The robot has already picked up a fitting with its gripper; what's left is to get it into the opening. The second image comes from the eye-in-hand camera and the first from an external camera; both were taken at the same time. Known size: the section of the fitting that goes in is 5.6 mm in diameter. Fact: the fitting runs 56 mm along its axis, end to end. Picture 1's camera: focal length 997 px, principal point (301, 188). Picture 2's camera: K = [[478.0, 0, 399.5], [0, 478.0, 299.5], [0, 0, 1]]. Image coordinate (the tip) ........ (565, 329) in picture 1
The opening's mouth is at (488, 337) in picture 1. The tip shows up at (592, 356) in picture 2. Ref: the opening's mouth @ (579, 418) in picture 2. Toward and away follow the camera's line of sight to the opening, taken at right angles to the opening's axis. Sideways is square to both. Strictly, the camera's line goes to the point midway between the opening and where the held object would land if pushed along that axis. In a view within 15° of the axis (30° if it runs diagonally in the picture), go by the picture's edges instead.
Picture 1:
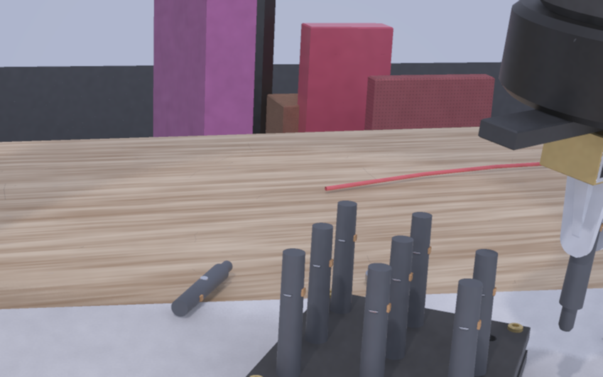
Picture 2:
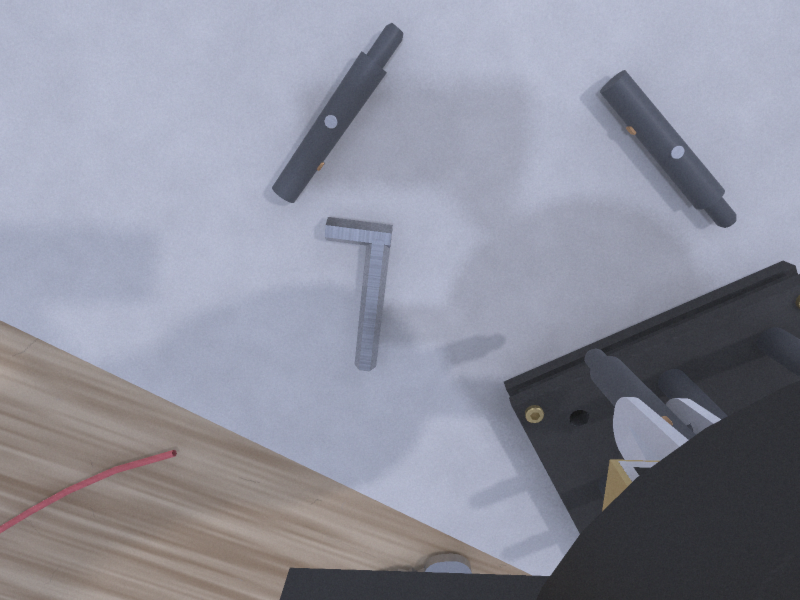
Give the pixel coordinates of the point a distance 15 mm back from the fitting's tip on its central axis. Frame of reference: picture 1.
(573, 293)
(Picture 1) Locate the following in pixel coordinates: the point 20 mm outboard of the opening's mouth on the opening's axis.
(493, 290)
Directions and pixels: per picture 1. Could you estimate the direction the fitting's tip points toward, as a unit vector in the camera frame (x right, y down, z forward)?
[-0.11, 0.93, 0.36]
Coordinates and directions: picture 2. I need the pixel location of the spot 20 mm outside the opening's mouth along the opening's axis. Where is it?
(601, 459)
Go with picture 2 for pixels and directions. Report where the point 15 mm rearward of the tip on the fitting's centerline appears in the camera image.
(614, 379)
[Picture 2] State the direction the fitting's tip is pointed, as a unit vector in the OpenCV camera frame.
[0.03, -0.27, 0.96]
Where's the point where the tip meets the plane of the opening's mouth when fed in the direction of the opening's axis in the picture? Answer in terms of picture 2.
(577, 334)
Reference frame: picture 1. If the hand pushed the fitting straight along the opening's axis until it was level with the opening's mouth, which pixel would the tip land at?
(560, 363)
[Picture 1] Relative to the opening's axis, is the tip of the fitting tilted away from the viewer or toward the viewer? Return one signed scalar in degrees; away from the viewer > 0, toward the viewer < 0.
2.9
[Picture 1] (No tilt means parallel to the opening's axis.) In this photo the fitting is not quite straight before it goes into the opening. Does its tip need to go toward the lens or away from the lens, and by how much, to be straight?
Toward the lens, 2.9°
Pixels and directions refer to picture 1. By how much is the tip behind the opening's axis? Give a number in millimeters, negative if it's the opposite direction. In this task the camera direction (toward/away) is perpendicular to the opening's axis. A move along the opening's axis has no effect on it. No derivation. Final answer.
-12.7
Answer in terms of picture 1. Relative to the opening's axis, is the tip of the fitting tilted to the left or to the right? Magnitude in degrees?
4.6° left
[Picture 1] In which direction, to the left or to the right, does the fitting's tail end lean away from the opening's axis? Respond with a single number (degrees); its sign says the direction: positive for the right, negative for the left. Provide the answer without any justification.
4.6
